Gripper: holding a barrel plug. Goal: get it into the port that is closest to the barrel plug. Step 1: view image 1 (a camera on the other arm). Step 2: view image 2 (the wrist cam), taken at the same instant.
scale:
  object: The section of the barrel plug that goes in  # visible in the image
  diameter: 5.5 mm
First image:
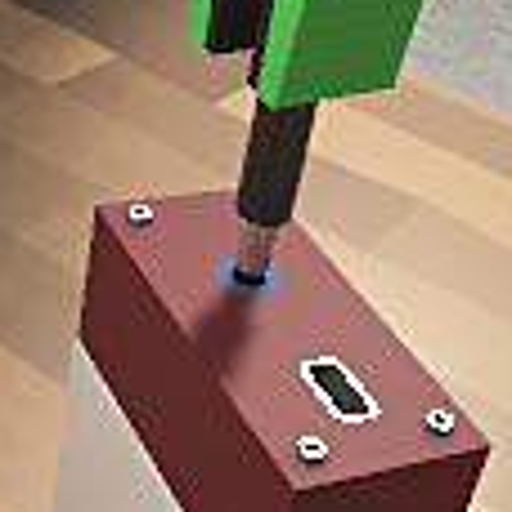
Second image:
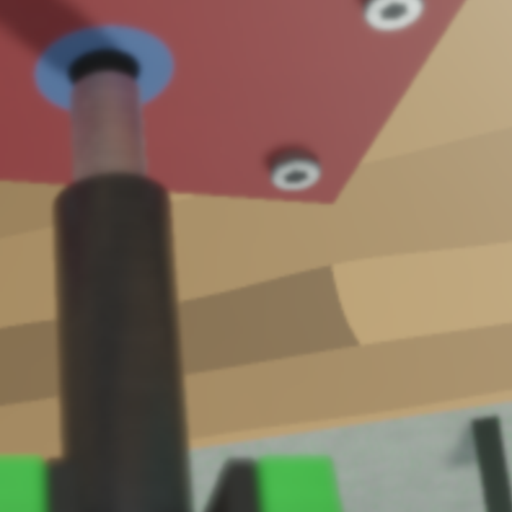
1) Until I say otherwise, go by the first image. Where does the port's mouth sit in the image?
[249, 276]

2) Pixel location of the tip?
[250, 268]

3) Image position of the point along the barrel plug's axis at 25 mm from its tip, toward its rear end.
[280, 131]

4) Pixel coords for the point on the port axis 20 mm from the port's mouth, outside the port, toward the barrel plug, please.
[273, 168]

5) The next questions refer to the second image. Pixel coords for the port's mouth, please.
[103, 71]

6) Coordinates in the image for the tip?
[104, 86]

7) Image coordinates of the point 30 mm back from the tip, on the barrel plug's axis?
[124, 438]

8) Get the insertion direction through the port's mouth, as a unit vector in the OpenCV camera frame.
[0.00, -0.91, 0.41]

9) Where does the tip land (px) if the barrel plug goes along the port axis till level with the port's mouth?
[103, 71]

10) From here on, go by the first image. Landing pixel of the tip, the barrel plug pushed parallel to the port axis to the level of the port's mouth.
[249, 276]

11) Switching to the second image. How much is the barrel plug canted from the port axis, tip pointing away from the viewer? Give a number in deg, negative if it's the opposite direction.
0

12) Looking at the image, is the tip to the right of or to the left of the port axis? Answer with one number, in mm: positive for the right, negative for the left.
0.0

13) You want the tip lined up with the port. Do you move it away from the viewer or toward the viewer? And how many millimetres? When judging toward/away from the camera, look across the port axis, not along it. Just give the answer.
0.0 mm
